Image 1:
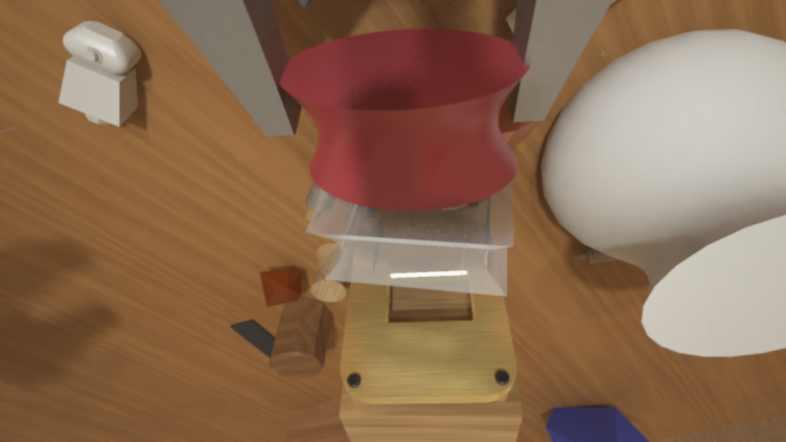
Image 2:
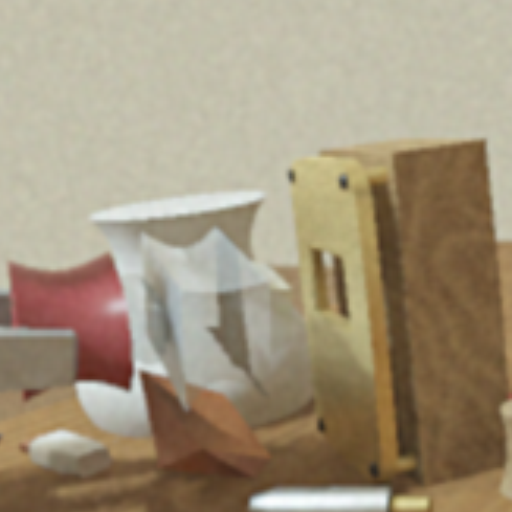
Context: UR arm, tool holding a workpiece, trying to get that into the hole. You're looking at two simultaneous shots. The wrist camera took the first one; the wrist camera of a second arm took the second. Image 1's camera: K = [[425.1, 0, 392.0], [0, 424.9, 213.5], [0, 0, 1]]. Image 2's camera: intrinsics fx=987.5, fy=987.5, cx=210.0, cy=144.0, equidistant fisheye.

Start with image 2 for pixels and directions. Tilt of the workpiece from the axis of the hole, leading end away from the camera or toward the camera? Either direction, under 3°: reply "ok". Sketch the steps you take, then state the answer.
If it were straight, the workpiece would be seen about 75° from end-on
It's seen about 73° from end-on
Its rear end leans 75 - 73 = 2° toward the camera, so its leading end points away from the camera
Final answer: ok
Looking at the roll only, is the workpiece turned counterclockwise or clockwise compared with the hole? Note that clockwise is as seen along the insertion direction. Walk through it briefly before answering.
Across its leading end, its midline runs from (279, 277) to (279, 326)
Matched to the hole, that would run from (277, 276) to (280, 327)
So it's rolled about 9° clockwise
Final answer: clockwise
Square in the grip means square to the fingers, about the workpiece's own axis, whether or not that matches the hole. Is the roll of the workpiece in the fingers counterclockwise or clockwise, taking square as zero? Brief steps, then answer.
Across its leading end, its midline runs from (279, 277) to (279, 326)
Square in the fingers, that would run from (277, 276) to (280, 327)
So it's rolled about 9° clockwise
Final answer: clockwise
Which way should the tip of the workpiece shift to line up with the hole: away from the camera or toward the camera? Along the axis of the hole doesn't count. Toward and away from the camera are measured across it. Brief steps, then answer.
Image 2: leading end at (279, 302), hole at (328, 287)
Image 1: leading end at (421, 266), hole at (429, 295)
Let g be the gap along the axis, d the offset away from image 2's camera, and s the offset downward in image 2
s ≈ 1.6 mm
In image 2 it looks 14.9 mm out along the axis: 0.95 g + 0.31 d = 14.9
In image 1 it looks -2.0 mm across the axis (right is positive): 0.98 d - 0.18 s = -2.0
Solving: g = 16.3 mm, d = -1.7 mm
Final answer: away
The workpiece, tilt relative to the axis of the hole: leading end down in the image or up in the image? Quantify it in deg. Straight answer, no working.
down, 3°
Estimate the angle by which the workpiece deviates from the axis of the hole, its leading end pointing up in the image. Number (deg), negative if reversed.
-3
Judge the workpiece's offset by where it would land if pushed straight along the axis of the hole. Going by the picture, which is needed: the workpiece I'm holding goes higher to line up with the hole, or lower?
higher
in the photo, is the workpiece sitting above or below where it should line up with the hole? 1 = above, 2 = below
2
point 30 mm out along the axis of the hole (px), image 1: (425, 241)
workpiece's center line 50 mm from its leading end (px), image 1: (408, 156)
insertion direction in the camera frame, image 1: [0.10, 0.73, 0.67]
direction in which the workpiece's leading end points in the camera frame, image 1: [0.12, 0.69, 0.72]
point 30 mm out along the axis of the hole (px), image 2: (231, 304)
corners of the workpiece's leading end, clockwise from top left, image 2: (267, 265), (291, 289), (292, 340), (267, 313)
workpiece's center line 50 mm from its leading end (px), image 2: (109, 320)
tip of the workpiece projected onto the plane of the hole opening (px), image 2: (331, 292)
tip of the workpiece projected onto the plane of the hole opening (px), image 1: (423, 293)
